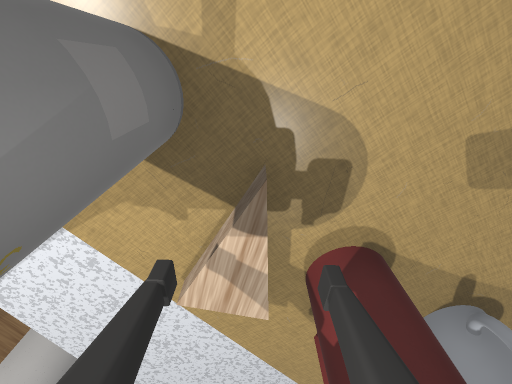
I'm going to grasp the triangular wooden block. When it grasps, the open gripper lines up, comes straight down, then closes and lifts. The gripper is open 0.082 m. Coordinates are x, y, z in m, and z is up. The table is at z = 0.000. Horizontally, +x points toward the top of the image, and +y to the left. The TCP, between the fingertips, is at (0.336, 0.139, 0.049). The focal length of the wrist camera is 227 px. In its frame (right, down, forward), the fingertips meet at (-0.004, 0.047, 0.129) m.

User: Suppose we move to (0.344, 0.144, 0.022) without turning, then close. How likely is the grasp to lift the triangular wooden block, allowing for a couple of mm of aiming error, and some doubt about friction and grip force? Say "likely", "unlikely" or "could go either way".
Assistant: could go either way

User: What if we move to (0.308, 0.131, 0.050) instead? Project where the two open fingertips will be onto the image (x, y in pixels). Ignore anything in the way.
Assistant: (195, 305) and (326, 308)

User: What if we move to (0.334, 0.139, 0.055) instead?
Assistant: (172, 282) and (322, 287)

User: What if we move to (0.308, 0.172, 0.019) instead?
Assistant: (149, 266) and (260, 269)

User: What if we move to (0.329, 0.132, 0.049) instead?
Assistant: (189, 280) and (330, 285)
